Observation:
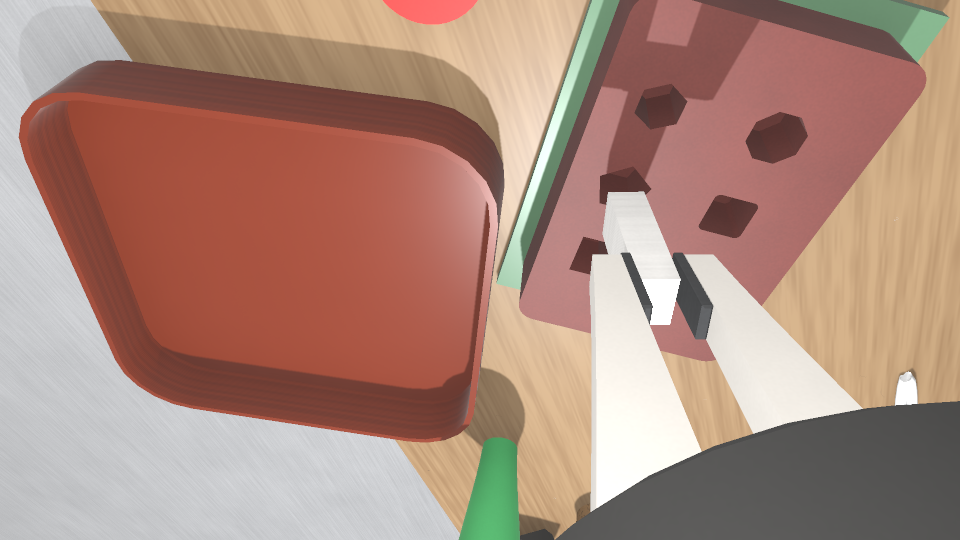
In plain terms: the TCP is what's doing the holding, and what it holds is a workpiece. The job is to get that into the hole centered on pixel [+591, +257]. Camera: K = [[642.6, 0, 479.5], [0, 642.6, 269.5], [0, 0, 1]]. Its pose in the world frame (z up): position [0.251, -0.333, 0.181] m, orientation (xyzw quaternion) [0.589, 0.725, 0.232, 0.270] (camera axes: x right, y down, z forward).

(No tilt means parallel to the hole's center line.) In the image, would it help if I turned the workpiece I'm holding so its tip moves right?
Yes

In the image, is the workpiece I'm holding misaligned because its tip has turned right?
No

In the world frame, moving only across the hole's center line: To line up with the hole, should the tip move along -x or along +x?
+x

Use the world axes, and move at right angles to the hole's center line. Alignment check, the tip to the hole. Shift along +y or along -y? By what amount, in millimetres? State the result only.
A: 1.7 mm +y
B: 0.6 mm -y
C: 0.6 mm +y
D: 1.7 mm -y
D

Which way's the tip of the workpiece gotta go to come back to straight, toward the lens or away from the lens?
Toward

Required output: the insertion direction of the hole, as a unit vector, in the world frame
[0.00, 0.00, -1.00]

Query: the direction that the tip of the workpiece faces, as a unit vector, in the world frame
[0.09, -0.11, -0.99]

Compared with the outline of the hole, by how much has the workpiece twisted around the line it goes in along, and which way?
Anticlockwise, 13°.

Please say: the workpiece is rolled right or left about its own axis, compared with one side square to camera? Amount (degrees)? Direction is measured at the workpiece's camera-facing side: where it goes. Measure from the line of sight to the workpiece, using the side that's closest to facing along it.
23 deg right

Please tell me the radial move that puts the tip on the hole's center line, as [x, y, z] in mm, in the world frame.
[24.7, -1.7, 0.0]

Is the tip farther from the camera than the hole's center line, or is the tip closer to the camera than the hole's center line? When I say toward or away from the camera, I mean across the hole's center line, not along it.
closer

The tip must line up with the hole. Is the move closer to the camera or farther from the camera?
farther
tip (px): (622, 213)
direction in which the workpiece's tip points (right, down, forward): [-0.01, -0.60, 0.80]
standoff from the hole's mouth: 9.1 mm
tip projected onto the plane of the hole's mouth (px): (621, 194)
